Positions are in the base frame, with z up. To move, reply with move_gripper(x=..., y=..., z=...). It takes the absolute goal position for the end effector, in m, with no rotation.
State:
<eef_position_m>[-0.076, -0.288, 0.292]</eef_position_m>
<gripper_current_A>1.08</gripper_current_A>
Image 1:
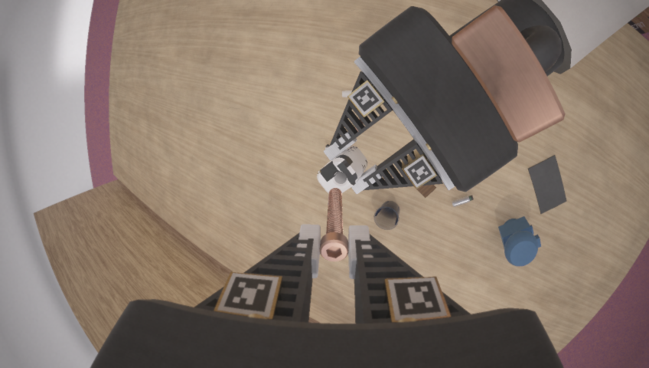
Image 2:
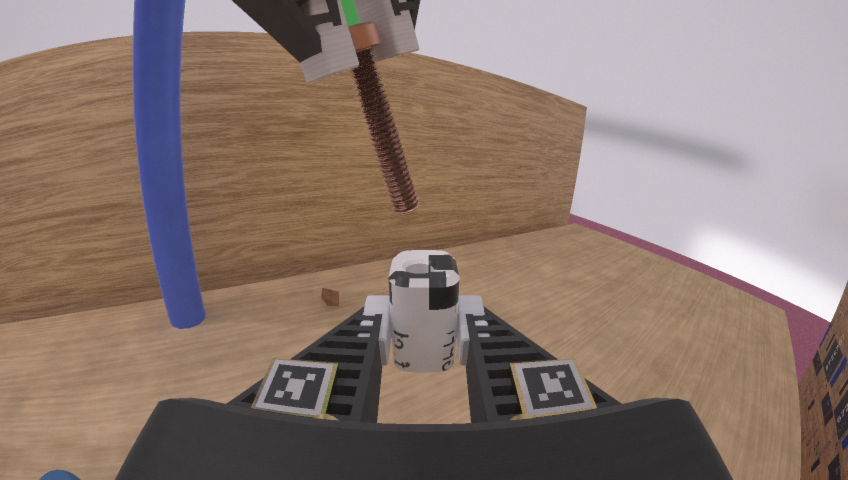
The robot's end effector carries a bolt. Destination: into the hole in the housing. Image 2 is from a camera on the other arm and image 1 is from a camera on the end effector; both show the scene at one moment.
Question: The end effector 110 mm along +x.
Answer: move_gripper(x=0.034, y=-0.288, z=0.292)
